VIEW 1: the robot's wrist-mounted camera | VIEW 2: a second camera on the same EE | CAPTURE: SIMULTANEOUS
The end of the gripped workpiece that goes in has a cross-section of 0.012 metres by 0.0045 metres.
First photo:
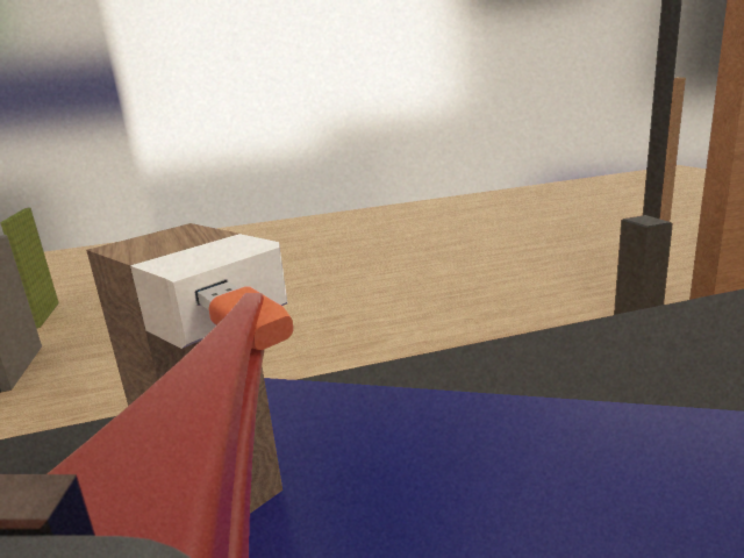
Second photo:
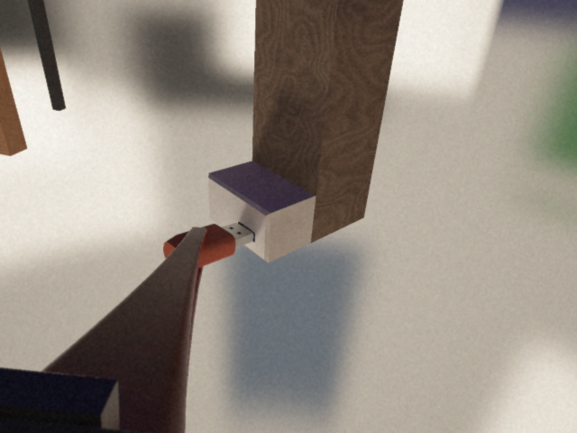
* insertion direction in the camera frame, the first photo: [-0.73, -0.17, 0.66]
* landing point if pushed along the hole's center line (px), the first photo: [213, 292]
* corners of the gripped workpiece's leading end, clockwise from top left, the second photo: [236, 222], [254, 233], [253, 242], [235, 230]
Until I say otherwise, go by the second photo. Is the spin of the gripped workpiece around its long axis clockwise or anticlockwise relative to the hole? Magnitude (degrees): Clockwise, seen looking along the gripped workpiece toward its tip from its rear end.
0.8 deg anticlockwise
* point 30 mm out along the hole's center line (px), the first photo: [264, 310]
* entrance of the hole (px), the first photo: [212, 292]
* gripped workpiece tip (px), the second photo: [244, 231]
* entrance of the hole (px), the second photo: [246, 231]
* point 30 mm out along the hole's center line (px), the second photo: [187, 255]
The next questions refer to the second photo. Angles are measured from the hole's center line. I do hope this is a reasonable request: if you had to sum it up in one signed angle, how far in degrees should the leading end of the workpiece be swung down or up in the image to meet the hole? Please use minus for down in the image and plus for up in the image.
+2.7°
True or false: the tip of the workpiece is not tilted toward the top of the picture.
True
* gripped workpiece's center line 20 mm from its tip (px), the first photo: [244, 313]
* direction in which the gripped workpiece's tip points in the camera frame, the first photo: [-0.68, -0.31, 0.66]
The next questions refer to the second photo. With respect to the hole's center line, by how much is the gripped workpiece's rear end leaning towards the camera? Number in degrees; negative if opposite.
+8.1
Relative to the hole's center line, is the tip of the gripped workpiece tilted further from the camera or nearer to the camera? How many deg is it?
8.1 deg further
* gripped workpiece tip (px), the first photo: [214, 292]
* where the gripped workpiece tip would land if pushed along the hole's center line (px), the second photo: [246, 231]
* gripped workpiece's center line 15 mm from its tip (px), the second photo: [217, 240]
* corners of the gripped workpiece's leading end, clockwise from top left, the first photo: [197, 292], [229, 281], [230, 292], [199, 303]
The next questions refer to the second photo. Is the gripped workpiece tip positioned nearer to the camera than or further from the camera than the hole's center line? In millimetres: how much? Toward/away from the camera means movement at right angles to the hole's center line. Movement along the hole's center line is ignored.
0 mm
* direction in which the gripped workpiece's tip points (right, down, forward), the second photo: [0.67, -0.23, 0.70]
